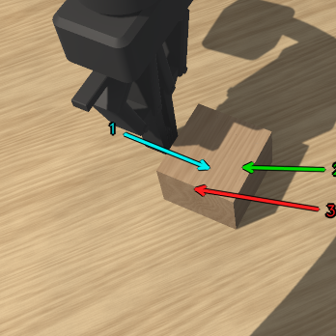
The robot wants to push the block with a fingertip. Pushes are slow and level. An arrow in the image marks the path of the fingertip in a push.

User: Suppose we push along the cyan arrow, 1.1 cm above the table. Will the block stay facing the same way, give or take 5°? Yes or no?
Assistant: Yes
